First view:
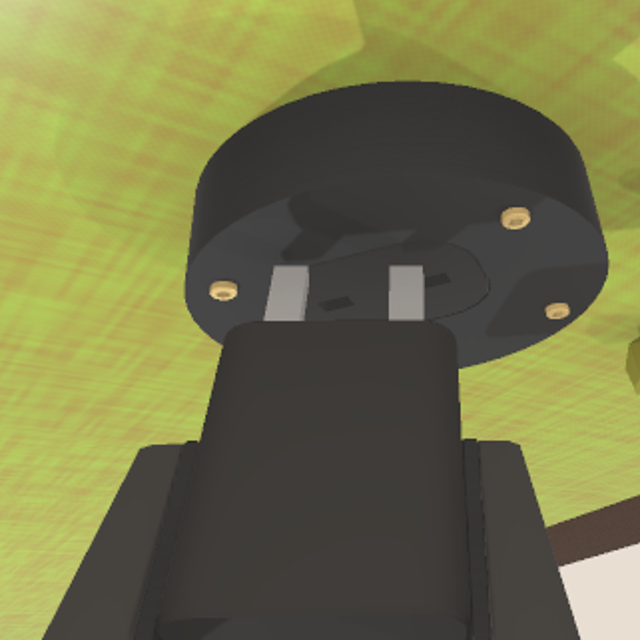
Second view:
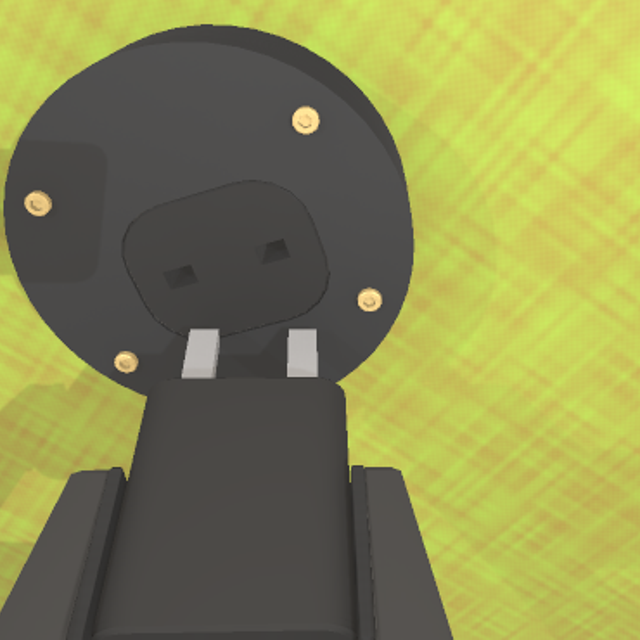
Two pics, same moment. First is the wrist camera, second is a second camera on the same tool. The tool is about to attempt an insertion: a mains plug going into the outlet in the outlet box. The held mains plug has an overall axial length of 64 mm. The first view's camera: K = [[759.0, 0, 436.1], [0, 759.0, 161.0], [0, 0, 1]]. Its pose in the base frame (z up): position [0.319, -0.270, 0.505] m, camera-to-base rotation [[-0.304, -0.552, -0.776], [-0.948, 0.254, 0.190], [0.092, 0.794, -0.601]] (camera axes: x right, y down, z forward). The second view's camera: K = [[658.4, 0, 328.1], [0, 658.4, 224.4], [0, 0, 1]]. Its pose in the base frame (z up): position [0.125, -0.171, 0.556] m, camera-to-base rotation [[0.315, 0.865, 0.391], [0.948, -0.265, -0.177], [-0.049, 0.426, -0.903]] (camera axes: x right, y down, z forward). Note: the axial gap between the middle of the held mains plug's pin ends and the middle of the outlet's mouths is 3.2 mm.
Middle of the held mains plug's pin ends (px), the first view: x=349, y=271
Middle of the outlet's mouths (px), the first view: x=383, y=292
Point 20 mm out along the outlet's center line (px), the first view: x=389, y=383
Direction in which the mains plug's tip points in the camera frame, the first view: [-0.02, -0.63, 0.78]
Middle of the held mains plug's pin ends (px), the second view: x=254, y=333
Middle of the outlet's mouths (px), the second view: x=225, y=265
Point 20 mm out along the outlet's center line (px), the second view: x=206, y=314
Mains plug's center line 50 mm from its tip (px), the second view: x=234, y=559
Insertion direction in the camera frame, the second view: [0.05, -0.43, 0.90]
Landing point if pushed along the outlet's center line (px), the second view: x=256, y=326
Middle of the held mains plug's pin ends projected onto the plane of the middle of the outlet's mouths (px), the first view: x=349, y=257
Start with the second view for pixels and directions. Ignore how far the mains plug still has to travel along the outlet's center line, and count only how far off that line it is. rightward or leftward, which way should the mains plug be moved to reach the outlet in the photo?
leftward
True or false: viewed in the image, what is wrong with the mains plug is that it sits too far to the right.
True
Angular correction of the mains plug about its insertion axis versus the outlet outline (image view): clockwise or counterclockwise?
counterclockwise
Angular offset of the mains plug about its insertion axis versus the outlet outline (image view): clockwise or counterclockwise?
clockwise
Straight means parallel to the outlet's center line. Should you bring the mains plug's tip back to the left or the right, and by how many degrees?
The right, 8°
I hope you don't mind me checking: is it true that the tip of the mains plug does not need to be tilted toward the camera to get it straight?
Yes
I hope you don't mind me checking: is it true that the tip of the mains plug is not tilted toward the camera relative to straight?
No
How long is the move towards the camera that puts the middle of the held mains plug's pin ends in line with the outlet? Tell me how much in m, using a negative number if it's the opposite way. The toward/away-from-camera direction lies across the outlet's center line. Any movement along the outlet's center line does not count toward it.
0.013
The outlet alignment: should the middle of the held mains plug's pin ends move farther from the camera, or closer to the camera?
Closer
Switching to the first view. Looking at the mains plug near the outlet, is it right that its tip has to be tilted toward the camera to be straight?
Yes
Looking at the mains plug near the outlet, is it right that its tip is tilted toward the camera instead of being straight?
No
